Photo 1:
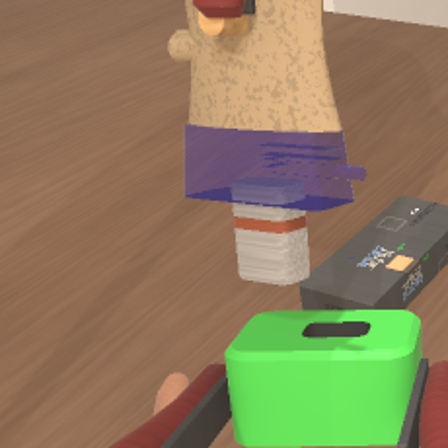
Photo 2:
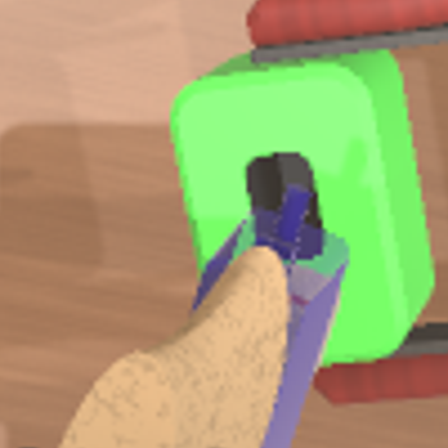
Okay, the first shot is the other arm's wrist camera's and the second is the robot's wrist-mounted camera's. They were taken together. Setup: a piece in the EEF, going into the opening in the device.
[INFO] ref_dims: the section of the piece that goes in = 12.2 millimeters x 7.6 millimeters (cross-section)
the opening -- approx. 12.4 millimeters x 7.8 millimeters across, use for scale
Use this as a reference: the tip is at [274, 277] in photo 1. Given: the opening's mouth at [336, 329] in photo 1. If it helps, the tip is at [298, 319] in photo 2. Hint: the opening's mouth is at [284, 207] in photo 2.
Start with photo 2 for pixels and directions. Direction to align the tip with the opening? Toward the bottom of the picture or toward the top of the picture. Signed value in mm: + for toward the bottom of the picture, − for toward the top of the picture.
-9
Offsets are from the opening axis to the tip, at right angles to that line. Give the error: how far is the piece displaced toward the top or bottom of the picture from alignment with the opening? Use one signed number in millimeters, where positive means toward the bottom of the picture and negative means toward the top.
+9 mm
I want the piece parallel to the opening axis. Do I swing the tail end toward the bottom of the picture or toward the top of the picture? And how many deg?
0°
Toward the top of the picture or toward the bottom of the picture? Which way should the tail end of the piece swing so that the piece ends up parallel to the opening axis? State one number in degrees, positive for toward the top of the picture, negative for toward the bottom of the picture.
0
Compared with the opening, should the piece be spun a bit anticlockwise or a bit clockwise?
anticlockwise
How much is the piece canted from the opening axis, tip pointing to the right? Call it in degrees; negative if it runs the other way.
2
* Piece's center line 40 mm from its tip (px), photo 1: [255, 49]
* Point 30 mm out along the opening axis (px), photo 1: [325, 172]
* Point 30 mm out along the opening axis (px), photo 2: [208, 281]
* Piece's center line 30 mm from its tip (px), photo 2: [209, 415]
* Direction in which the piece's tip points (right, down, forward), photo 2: [0.12, -0.27, 0.96]
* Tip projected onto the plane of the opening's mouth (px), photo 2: [322, 290]
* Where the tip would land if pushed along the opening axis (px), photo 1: [280, 335]
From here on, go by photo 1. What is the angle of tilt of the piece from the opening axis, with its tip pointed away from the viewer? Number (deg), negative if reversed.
-2
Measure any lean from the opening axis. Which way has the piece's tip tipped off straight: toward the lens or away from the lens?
Toward the lens, by 2°.
